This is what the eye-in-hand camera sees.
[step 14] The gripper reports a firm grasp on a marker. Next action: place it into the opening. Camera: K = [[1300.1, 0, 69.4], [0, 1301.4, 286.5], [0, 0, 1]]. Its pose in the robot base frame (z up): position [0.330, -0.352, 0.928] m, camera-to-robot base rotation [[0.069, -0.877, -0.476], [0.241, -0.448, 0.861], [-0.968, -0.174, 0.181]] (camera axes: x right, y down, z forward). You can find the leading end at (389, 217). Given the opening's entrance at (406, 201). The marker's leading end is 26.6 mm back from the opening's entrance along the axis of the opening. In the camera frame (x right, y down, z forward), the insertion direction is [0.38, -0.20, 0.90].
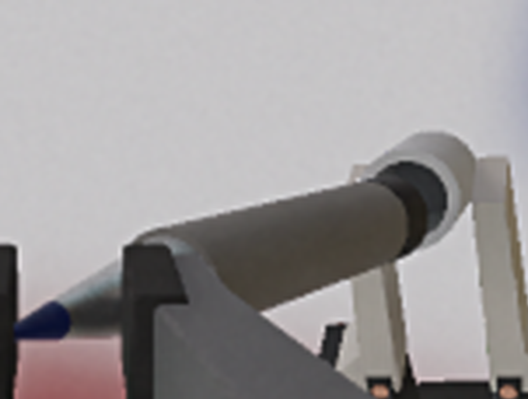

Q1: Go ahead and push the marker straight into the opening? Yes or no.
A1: No. Tilt the marker's rear end 12° right, pivoting on its leading end. Then push it straight in.
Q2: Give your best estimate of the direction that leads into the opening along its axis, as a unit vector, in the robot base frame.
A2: [-0.23, 0.96, -0.17]
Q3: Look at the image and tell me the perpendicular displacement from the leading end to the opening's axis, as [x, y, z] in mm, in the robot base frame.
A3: [-0.1, 0.0, 0.0]
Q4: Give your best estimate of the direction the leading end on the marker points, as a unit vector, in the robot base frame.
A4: [-0.21, 0.91, -0.37]
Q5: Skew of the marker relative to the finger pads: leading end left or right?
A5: Right
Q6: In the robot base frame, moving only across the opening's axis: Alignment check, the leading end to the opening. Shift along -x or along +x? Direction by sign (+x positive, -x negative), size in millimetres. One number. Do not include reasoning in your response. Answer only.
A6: -0.1
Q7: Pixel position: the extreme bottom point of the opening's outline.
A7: (404, 240)
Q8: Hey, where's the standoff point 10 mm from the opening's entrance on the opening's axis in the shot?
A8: (400, 207)
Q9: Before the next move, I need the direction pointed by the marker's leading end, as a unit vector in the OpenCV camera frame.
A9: [0.56, -0.15, 0.82]
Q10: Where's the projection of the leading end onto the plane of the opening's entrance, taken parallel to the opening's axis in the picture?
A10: (406, 200)
